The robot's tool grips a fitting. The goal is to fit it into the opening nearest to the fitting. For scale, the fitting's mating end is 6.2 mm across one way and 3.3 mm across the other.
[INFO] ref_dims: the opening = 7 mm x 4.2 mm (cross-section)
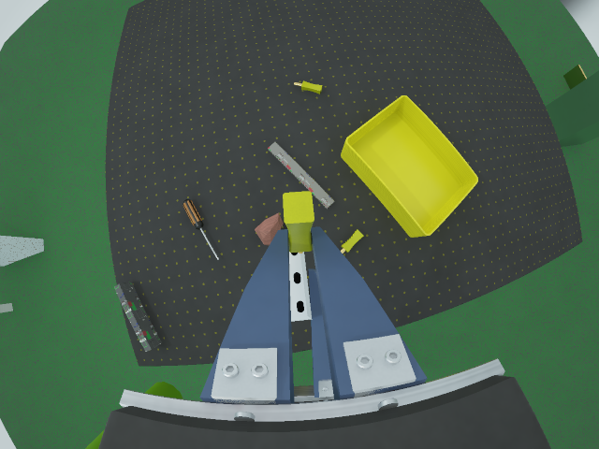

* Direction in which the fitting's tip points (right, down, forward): [0.02, 0.42, 0.91]
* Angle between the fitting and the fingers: 53.0°
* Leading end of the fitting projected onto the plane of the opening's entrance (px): [300, 249]
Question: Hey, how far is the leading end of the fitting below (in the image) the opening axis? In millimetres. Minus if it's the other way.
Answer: -0.5
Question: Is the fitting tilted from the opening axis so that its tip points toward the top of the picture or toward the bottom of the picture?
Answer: Down
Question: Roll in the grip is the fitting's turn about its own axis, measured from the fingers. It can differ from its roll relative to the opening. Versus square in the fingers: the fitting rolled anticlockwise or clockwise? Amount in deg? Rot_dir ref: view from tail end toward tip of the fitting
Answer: 0.0°
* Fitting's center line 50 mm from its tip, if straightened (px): [296, 222]
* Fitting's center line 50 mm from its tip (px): [298, 209]
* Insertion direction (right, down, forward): [0.04, 0.32, 0.95]
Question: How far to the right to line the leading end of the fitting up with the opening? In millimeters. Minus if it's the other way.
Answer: -3.8
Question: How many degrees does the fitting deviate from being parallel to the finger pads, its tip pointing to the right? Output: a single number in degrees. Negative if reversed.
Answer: 0.0
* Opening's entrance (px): [294, 250]
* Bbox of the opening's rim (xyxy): [290, 244, 297, 255]
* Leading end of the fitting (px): [300, 249]
